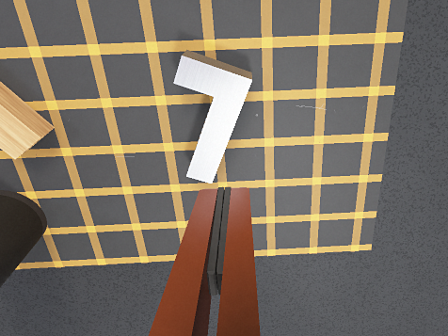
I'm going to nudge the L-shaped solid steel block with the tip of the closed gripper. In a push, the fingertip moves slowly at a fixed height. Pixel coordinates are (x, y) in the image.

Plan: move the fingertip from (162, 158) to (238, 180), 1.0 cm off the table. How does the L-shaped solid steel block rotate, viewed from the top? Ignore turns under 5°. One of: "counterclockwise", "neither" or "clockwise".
counterclockwise
